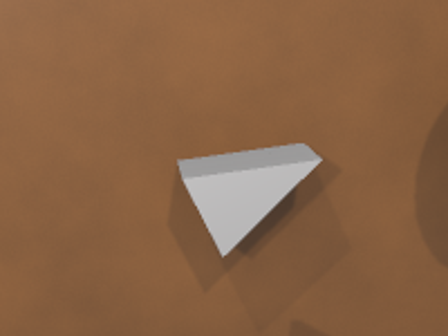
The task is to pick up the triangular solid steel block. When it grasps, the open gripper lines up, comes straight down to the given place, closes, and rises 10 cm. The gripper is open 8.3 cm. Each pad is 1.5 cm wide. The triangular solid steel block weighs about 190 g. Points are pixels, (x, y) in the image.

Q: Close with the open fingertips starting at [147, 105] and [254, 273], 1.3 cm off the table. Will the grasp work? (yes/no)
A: yes
